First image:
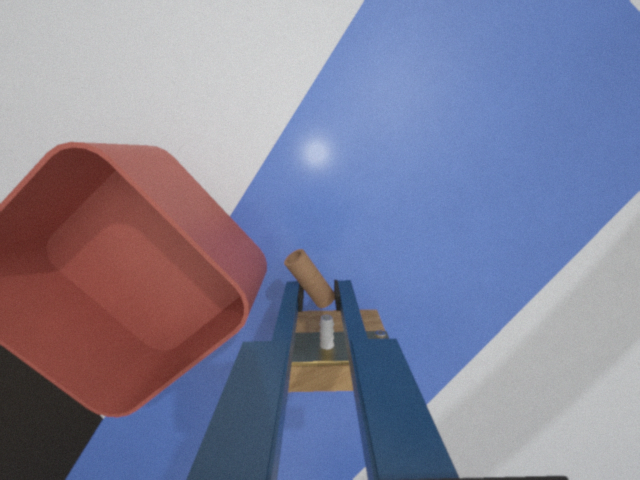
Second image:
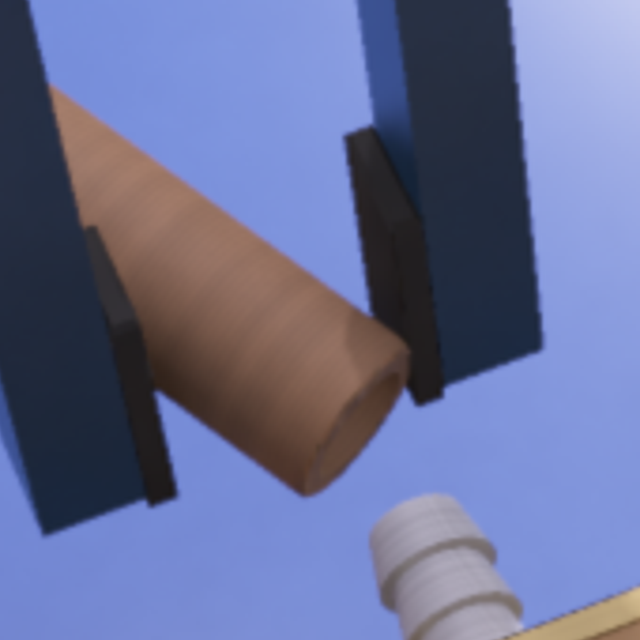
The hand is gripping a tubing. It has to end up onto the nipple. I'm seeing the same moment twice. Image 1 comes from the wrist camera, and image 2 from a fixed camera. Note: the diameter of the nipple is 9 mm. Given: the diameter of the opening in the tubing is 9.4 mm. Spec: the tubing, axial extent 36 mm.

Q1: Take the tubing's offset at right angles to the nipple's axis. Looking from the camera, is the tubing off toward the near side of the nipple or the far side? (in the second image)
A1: Far side
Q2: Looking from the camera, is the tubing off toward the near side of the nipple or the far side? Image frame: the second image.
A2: Far side
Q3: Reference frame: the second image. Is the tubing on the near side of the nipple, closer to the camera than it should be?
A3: No
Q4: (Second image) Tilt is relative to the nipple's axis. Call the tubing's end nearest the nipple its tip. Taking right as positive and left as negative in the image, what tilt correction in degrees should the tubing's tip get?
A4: -28°
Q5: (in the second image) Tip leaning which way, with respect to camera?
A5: Away from the camera.
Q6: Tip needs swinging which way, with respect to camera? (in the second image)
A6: Toward the camera.
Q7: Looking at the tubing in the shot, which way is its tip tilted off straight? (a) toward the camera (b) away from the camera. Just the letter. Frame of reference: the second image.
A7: b
